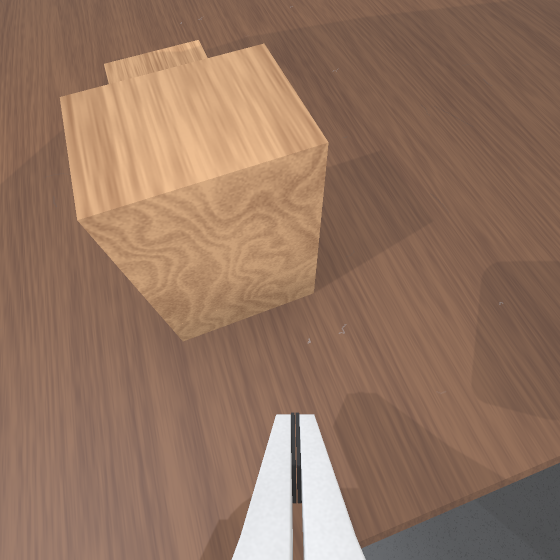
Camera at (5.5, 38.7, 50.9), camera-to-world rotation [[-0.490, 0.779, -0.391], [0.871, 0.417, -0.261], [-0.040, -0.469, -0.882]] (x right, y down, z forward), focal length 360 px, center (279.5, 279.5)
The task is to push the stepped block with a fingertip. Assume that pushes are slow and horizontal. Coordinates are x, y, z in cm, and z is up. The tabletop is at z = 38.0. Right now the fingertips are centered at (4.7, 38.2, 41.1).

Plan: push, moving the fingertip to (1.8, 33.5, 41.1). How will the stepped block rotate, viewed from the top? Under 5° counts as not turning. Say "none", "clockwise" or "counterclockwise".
none
